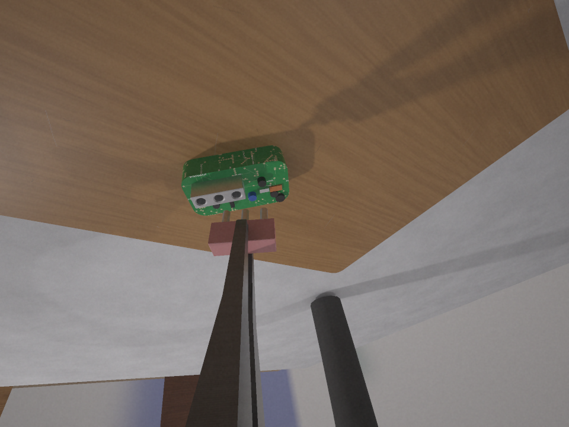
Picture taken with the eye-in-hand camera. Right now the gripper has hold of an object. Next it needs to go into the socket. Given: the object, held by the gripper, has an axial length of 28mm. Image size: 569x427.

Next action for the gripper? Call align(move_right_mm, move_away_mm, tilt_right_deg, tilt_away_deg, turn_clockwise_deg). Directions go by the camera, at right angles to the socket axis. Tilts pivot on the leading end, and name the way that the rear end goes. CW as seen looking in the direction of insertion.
align(-16.2, 1.8, 8, 0, -2)

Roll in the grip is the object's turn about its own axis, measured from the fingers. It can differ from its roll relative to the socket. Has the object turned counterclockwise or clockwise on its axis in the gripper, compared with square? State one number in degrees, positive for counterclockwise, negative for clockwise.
0

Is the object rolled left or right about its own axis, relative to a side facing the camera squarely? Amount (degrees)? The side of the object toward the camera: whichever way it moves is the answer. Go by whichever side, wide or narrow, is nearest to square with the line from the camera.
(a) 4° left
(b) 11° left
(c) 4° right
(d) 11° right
b

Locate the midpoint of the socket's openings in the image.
(219, 198)

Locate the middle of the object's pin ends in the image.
(245, 211)

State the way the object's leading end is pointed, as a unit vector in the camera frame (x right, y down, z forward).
[-0.06, -0.75, 0.66]

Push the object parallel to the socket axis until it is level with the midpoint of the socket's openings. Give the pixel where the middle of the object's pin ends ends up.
(243, 195)
